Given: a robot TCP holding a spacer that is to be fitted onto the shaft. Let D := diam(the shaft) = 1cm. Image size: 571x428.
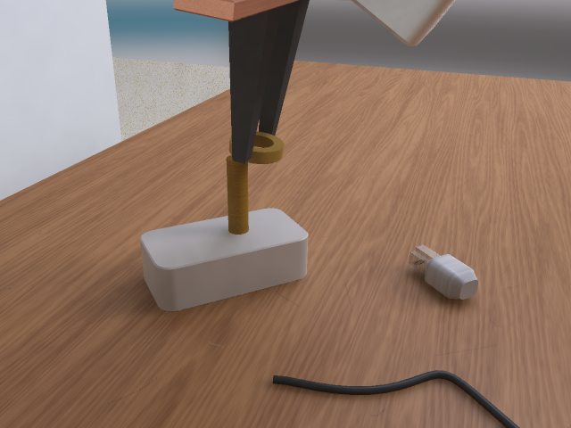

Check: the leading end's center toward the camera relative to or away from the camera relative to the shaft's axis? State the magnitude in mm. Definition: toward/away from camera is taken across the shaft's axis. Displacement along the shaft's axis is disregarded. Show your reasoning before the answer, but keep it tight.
Leading end at (255, 153), shaft at (237, 158)
Gap along the axis ≈ 3.7 mm
Pushed straight on, it lands at (255, 160)
Its miss has a component of 2.8 px toward the camera
Scale that way ≈ 0.72 px/mm
Offset = 2.8 / 0.72 = 3.9 mm
Answer: toward, 3.9 mm
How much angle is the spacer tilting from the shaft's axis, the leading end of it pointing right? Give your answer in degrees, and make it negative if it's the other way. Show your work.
Leading end at (255, 153)
10 mm back along its center line: (258, 132)
If it were straight, that would be at (255, 131)
The difference has a component of 2.6 px right
At about 2.22 px/mm, that's 2.6 / 2.22 = 1.2 mm
Its upper end leans asin(1.2 / 10) = 7° that way, so its leading end points left
Answer: -7
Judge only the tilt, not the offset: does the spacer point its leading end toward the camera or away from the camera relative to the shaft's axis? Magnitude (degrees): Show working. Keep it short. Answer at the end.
Leading end at (255, 153)
10 mm back along its center line: (258, 132)
If it were straight, that would be at (255, 131)
The difference has a component of 0.5 px toward the camera
At about 0.65 px/mm, that's 0.5 / 0.65 = 0.8 mm
Its upper end leans asin(0.8 / 10) = 5° that way, so its leading end points away from the camera
Answer: away, 5 degrees
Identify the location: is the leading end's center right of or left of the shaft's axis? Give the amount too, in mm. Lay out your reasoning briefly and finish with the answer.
Leading end at (255, 153), shaft at (237, 158)
Gap along the axis ≈ 3.7 mm
Pushed straight on, it lands at (255, 160)
Its miss has a component of 18.7 px right
Scale that way ≈ 2.16 px/mm
Offset = 18.7 / 2.16 = 8.7 mm
Answer: right, 8.7 mm
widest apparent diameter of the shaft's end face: 21 px
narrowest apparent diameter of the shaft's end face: 7 px
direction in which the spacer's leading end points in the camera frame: [-0.14, 0.87, 0.48]
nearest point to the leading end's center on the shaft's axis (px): (236, 150)
